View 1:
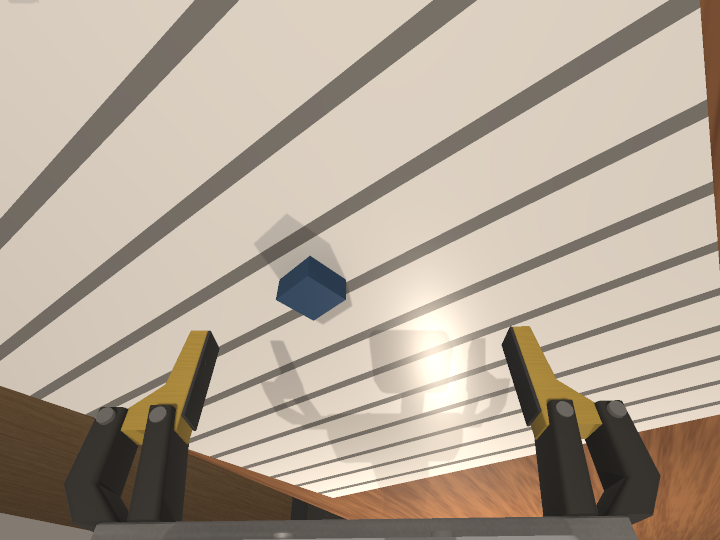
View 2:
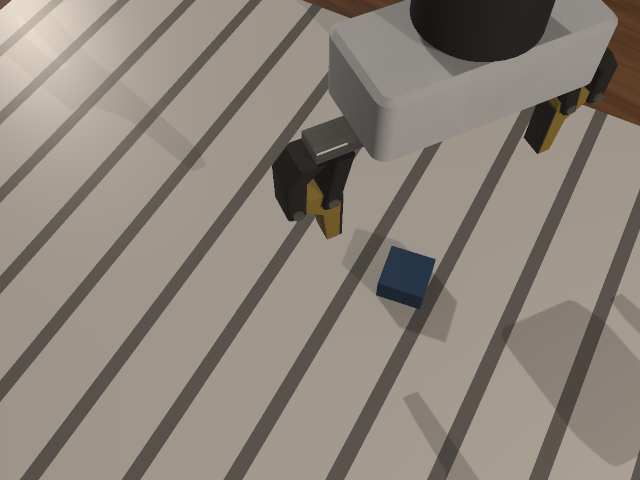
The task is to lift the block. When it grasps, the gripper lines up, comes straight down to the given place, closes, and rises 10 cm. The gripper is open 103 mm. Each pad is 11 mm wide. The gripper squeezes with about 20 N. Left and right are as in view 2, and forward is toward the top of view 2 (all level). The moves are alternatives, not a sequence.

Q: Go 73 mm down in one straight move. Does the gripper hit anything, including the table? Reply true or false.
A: true

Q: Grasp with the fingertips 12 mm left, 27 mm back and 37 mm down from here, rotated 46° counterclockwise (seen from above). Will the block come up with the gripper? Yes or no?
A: Yes

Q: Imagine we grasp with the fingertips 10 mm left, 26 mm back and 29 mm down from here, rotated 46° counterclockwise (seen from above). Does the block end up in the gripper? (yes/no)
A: no

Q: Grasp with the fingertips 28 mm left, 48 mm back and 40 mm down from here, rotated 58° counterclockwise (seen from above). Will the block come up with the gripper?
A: No.

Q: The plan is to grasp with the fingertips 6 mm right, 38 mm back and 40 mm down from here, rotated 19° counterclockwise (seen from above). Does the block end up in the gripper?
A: No
